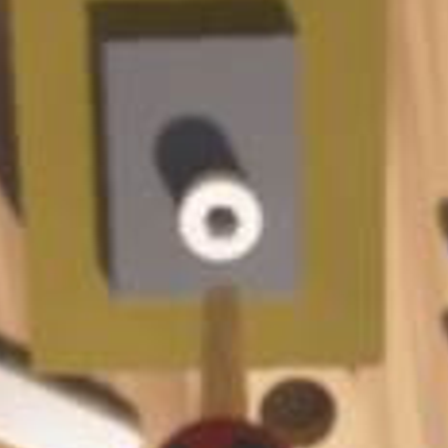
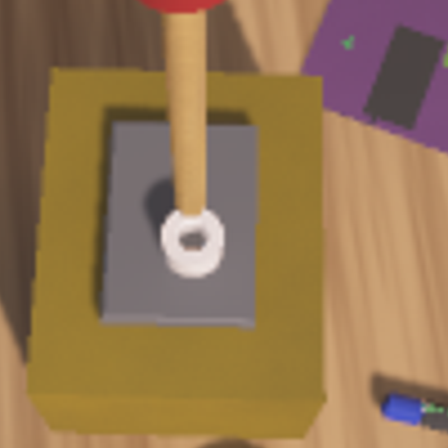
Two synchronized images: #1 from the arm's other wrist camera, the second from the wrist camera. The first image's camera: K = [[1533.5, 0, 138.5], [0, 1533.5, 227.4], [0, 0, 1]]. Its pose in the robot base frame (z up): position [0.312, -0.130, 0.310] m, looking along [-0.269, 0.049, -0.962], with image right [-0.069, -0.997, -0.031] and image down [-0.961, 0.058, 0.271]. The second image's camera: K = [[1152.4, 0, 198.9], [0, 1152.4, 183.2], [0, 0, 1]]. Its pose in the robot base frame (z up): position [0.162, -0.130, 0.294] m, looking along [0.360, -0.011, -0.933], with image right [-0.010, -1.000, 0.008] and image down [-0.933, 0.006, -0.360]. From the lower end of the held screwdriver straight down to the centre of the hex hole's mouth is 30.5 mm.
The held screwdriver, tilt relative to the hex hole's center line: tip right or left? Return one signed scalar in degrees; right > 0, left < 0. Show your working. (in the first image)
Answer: Tip at (223, 300)
50 mm back along its center line: (223, 404)
If it were straight, that would be at (231, 430)
The difference has a component of 6.6 px left
At about 8.22 px/mm, that's 6.6 / 8.22 = 0.8 mm
Its rear end leans asin(0.8 / 50) = 1° that way, so its tip points right
So: 1
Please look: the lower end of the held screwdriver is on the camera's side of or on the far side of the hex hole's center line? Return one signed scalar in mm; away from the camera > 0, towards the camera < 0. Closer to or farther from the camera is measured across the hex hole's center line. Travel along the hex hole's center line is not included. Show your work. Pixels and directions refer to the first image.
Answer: The first image: tip at (223, 300), hex hole at (220, 221)
The second image: tip at (191, 205), hex hole at (192, 235)
Let g be the gap along the axis, d the offset away from the first image's camera, and s the offset to the right in the first image
s ≈ -0.5 mm
In the first image it looks 12.1 mm out along the axis: 0.27 g + 0.96 d = 12.1
In the second image it looks 5.8 mm out along the axis: 0.32 g - 0.95 d + 0.03 s = 5.8
Solving: g = 30.3 mm, d = 4.1 mm
So: 4.1
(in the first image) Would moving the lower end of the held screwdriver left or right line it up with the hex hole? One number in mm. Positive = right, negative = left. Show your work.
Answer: Tip at (223, 300), hex hole at (220, 221)
Gap along the axis ≈ 30.5 mm
Pushed straight in, it lands at (219, 244)
Its miss has a component of 2.8 px left
Scale that way ≈ 5.82 px/mm
Offset = 2.8 / 5.82 = 0.5 mm
So: 0.5
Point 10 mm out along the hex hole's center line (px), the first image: (221, 237)
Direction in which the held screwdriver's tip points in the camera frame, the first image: [0.05, -0.21, 0.98]
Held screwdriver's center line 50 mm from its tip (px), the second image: (185, 72)
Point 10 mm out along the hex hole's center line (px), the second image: (192, 220)
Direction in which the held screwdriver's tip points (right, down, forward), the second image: [0.01, 0.42, 0.91]
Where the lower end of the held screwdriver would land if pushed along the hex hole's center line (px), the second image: (190, 253)
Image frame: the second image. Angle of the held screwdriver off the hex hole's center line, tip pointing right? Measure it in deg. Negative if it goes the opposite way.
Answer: 1
